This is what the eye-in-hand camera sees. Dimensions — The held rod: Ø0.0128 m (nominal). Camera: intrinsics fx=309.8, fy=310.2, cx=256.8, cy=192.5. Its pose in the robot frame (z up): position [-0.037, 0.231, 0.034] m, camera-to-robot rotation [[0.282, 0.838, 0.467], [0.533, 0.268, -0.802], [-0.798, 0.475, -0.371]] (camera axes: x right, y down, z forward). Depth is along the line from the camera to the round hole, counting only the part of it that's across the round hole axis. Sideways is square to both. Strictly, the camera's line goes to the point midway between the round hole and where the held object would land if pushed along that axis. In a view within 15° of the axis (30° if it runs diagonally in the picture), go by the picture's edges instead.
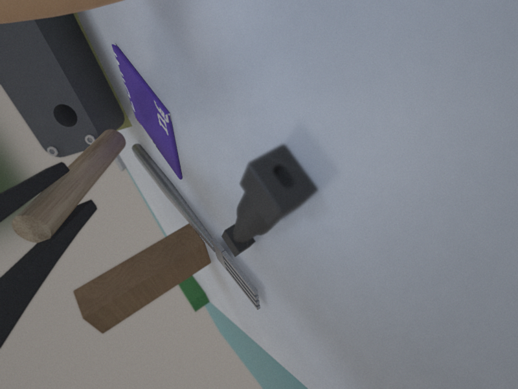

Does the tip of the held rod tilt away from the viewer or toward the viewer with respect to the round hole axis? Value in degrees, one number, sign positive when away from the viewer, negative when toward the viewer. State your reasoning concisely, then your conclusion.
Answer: If it were straight, the held rod would be seen about 31° from end-on
It's seen about 35° from end-on
Its rear end leans 35 - 31 = 4° away from the viewer, so its tip points toward the viewer
Answer: -4
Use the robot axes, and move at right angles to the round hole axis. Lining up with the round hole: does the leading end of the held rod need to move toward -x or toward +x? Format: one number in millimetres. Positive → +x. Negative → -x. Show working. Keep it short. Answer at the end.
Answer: Move toward the bottom of the picture ≈ -23.6 mm, along [0.98, 0.12, -0.18]
Move away from the viewer ≈ 22.9 mm, along [0.22, -0.54, 0.81]
x: -23.6 × 0.98 + 22.9 × 0.22 = -18.1 mm
Answer: -18.1
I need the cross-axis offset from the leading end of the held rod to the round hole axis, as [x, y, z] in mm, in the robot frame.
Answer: [-17.9, -15.4, 22.9]
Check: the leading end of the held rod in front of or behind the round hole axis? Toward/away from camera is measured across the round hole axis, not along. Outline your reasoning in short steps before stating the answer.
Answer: Tip at x=113, y=140, round hole at x=65, y=115
Gap along the axis ≈ 14.7 mm
Pushed straight in, it lands at x=124, y=131
Its miss has a component of 35.2 px toward the viewer
Scale that way ≈ 1.53 px/mm
Offset = 35.2 / 1.53 = 23.0 mm
Answer: in front
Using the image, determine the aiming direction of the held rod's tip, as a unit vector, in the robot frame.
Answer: [-0.08, -0.81, -0.58]
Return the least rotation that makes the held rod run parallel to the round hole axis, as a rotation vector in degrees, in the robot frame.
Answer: [-2, -3, 4]
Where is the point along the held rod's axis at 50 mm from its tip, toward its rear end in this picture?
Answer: x=66, y=192
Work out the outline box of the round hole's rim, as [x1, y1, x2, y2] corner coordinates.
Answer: [53, 104, 77, 127]
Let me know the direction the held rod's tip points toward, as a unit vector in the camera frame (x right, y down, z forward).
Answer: [0.01, -0.56, 0.83]
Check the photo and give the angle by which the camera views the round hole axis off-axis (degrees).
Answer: 34°
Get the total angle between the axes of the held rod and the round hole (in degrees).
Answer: 5°
